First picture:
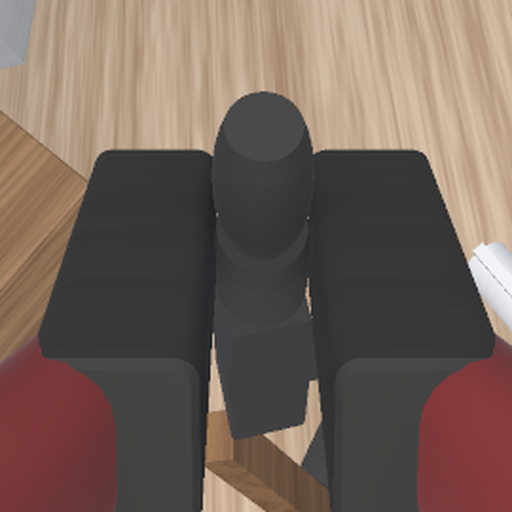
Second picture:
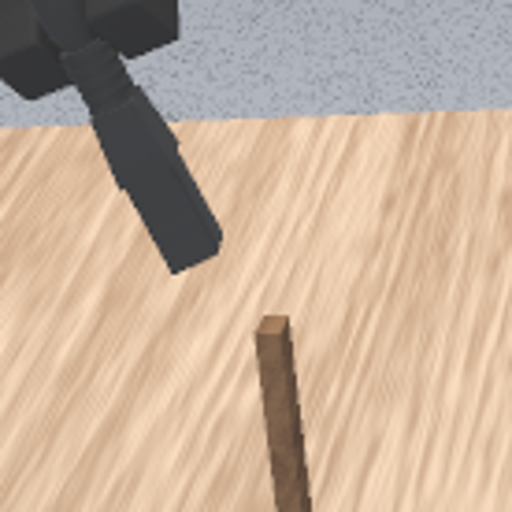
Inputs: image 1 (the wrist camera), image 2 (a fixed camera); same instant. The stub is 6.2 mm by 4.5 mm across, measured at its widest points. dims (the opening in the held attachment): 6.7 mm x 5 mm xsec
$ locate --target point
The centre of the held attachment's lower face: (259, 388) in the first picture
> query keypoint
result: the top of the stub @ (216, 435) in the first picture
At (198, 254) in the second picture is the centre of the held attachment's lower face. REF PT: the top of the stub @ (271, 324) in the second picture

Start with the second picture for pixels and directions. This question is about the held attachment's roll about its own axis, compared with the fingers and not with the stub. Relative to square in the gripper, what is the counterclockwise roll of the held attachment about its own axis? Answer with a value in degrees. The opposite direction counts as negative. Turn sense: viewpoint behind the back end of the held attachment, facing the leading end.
13
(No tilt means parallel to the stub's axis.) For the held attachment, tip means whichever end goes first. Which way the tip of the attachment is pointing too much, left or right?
It points too much to the right.
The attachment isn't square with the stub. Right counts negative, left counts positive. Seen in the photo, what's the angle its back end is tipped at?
20°
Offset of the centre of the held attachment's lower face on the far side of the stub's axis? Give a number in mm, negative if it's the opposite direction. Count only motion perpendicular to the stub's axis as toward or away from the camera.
3
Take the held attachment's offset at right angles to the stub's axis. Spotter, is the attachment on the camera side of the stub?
No
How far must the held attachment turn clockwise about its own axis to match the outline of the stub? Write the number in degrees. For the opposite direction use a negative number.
12
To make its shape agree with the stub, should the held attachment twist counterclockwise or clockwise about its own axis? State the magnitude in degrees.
Clockwise, 12 degrees
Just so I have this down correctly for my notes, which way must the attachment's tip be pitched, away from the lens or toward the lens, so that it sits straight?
Away
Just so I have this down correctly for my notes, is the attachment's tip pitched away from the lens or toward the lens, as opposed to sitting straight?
Toward
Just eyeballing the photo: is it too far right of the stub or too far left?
It's too far left.
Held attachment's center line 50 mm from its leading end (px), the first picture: (263, 174)
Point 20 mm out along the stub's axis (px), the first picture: (149, 381)
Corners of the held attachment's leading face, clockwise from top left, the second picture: (178, 255), (224, 233), (219, 254), (172, 277)
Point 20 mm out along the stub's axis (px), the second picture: (258, 215)
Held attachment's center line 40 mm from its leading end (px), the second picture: (84, 47)
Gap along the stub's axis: 13 mm
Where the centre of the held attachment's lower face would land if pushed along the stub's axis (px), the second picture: (207, 325)
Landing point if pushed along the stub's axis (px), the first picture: (297, 423)
